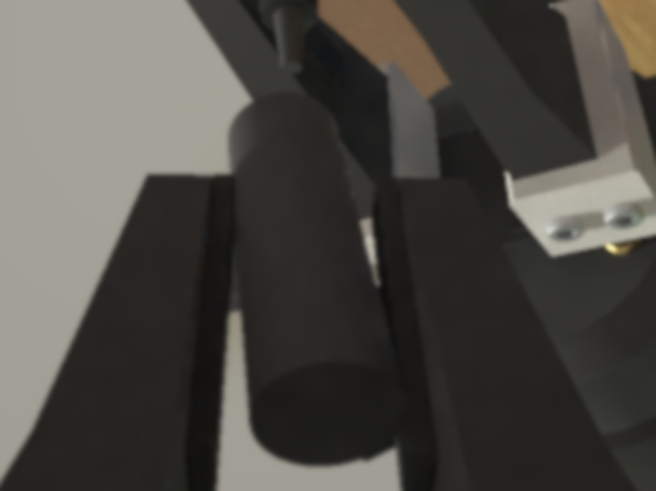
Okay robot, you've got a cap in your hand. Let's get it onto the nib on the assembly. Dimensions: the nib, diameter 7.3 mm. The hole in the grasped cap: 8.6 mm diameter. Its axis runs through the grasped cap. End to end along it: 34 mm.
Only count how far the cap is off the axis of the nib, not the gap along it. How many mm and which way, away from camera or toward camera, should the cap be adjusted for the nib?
1 mm away from the camera.
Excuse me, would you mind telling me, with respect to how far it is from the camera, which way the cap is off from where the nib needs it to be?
Too near the camera
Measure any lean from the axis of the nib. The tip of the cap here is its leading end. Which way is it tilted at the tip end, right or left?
left
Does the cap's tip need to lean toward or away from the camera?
It needs to lean toward the camera.
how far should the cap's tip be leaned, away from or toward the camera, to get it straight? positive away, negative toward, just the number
-24°
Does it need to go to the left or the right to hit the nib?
right
